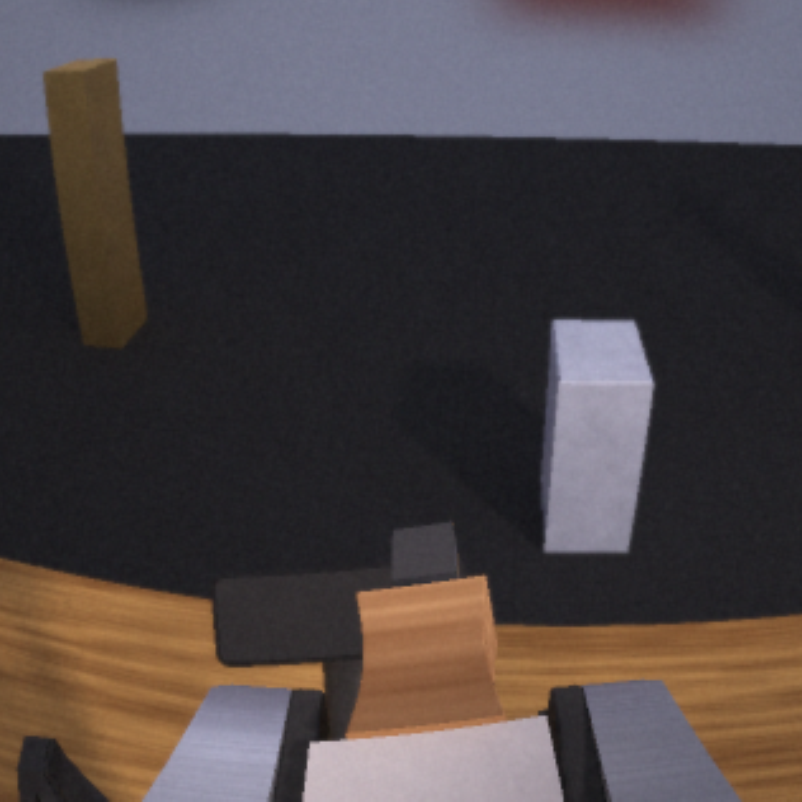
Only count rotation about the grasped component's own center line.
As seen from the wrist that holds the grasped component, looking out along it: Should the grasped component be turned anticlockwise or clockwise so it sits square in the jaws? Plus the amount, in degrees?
8 degrees clockwise
